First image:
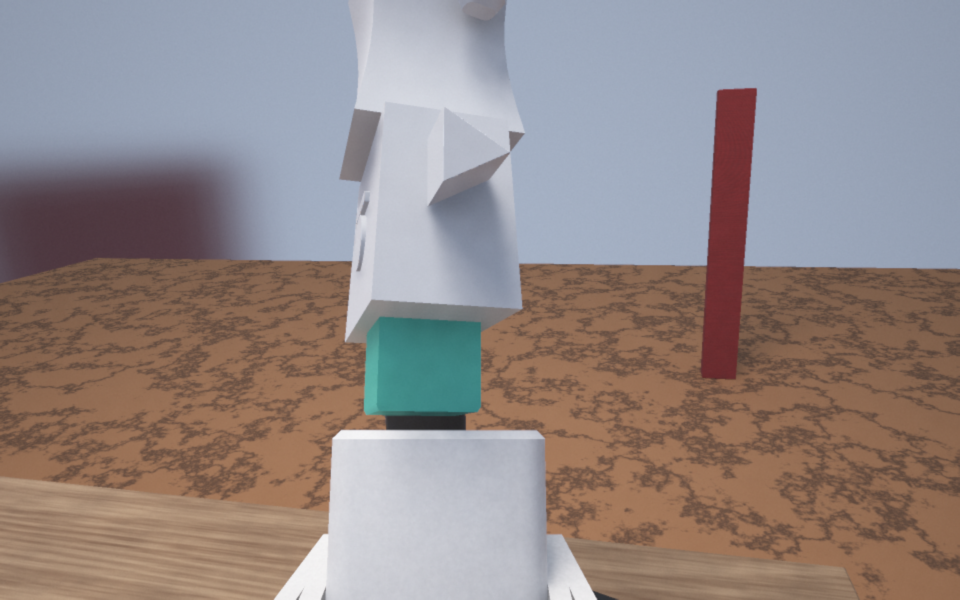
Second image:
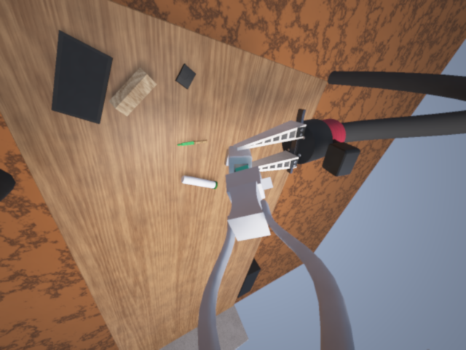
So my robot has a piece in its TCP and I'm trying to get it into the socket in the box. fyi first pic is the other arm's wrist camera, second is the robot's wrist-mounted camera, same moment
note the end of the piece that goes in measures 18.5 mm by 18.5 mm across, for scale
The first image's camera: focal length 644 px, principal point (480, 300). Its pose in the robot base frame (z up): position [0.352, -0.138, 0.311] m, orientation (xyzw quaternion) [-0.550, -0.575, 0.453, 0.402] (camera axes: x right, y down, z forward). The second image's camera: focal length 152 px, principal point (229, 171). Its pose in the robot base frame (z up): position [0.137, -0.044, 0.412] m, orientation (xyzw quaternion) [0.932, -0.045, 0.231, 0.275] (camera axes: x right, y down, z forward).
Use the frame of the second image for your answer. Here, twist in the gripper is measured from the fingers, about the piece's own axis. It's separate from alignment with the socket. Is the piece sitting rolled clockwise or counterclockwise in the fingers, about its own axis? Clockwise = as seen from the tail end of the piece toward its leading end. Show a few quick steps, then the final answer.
Across its leading end, its midline runs from (237, 172) to (249, 169)
Square in the fingers, that would run from (238, 174) to (248, 168)
So it's rolled about 15° clockwise
=> clockwise
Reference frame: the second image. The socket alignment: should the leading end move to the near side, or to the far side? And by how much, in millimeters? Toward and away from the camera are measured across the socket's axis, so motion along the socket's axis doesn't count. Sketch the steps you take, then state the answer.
The second image: leading end at (243, 171), socket at (241, 169)
The first image: leading end at (419, 413), socket at (423, 430)
Let g be the gap along the axis, d the offset away from the second image's camera, and s the offset to the right in the second image
s ≈ 3.0 mm
In the second image it looks 2.4 mm out along the axis: 0.53 g + 0.85 d - 0.01 s = 2.4
In the first image it looks 3.1 mm out along the axis: 1.0 g = 3.1
Solving: g = 3.1 mm, d = 0.9 mm
=> near side, 0.9 mm
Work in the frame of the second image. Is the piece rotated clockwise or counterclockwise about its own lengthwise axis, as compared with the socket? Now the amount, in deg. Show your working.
Across its leading end, its midline runs from (237, 172) to (249, 169)
Matched to the socket, that would run from (237, 171) to (249, 171)
So it's rolled about 17° counterclockwise
=> counterclockwise, 17°
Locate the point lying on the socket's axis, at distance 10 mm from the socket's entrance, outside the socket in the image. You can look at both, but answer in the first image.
(424, 377)
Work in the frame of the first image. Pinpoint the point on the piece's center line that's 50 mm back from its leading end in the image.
(424, 164)
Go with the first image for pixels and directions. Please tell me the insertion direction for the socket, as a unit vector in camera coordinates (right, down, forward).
[0.00, 0.98, -0.20]
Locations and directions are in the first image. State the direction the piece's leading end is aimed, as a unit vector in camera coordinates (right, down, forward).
[0.00, 0.98, -0.22]
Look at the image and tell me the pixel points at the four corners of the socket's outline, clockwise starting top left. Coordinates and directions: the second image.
(233, 164), (248, 163), (247, 175), (234, 175)
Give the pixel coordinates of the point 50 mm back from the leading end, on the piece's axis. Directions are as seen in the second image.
(245, 194)
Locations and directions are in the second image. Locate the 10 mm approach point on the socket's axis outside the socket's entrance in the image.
(241, 173)
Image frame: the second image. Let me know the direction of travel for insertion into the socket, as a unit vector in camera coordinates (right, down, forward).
[0.00, -0.53, 0.84]
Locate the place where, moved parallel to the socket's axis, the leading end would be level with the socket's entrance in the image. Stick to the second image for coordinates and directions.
(243, 170)
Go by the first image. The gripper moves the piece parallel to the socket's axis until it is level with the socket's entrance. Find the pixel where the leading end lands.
(419, 430)
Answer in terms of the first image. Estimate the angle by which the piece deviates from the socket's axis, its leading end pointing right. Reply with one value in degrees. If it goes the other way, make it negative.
0
